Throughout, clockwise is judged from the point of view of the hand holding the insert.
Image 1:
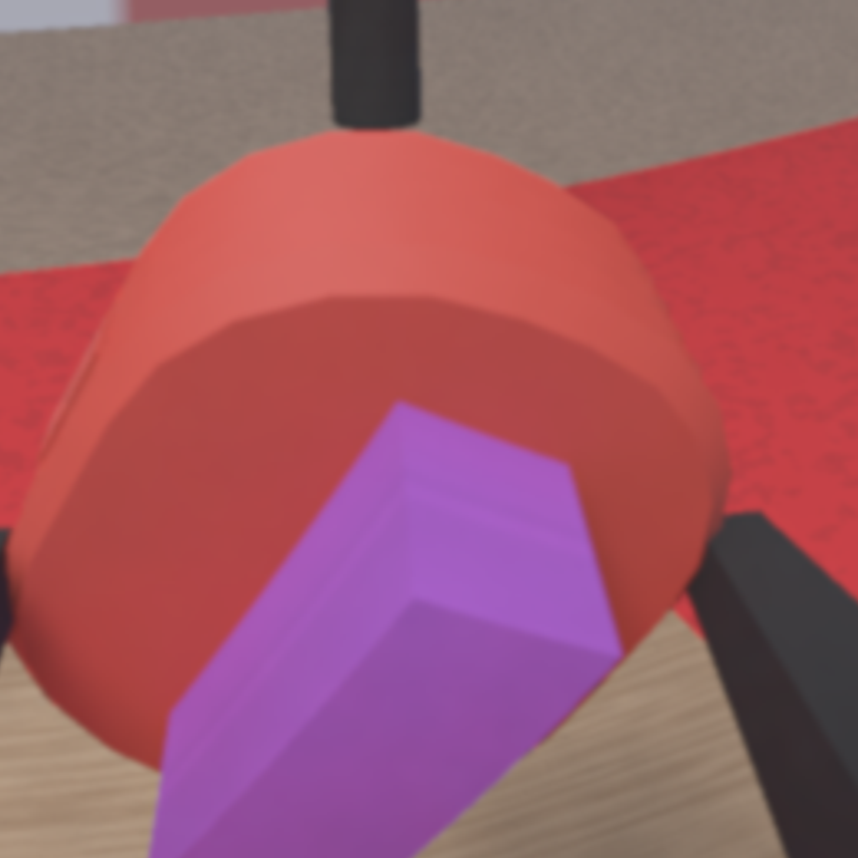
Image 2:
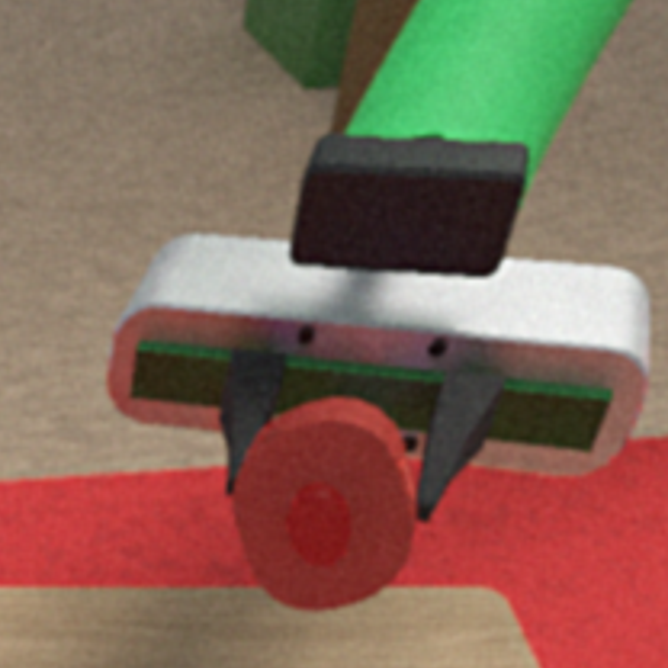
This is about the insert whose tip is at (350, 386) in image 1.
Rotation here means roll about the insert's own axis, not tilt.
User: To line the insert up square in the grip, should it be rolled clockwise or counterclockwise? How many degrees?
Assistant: counterclockwise, 28 degrees
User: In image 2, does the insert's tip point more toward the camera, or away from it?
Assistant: toward
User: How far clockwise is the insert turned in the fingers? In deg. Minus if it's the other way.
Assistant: 28
